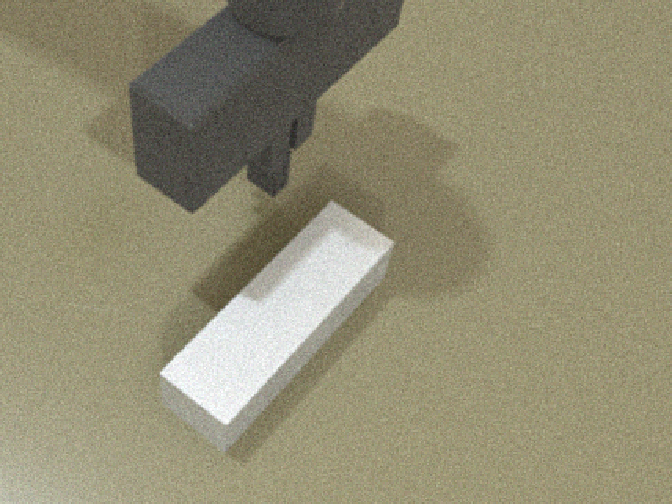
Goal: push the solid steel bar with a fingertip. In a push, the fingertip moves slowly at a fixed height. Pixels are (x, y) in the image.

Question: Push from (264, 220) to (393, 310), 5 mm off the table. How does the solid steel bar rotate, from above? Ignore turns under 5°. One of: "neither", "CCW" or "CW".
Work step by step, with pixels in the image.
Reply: In the image, it goes mostly right.
The center of mass is at (280, 321). Projected to the push's height, it's at (278, 332).
The push's line passes above the center of mass.
Pushing right, above the center of mass, turns it clockwise.
Answer: CW
